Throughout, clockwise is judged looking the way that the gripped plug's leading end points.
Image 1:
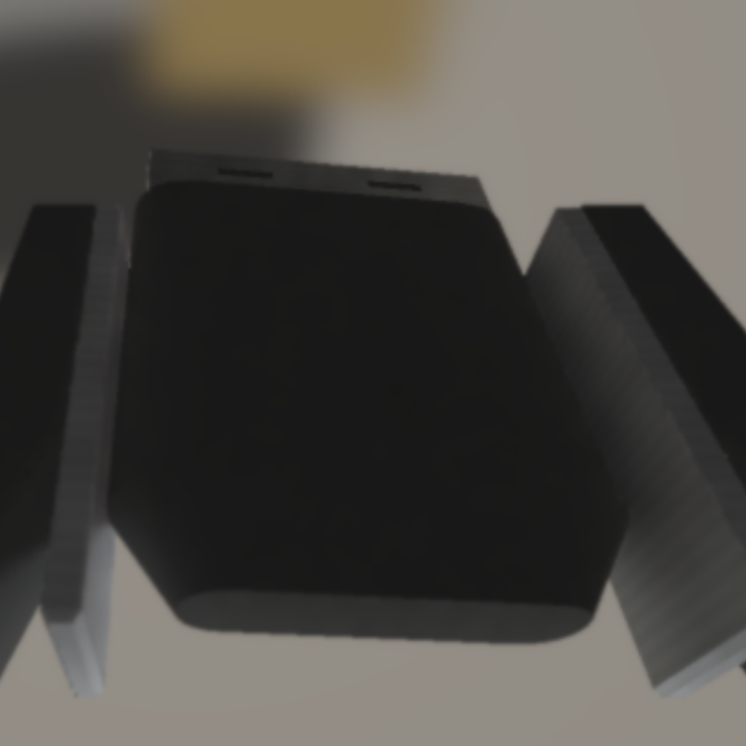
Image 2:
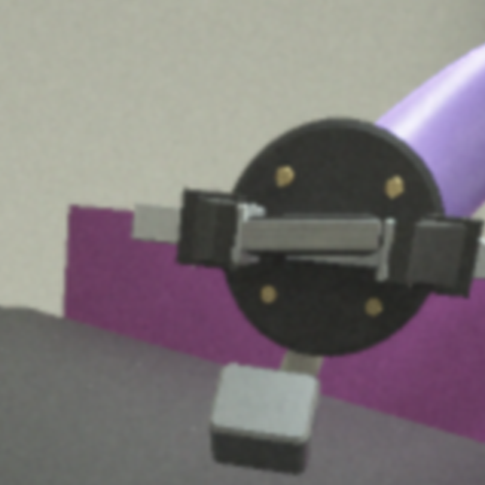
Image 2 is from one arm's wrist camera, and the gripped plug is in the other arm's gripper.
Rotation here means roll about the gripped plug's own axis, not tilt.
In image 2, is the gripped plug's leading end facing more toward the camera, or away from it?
toward

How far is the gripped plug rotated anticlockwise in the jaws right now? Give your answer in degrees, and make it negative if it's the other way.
-6
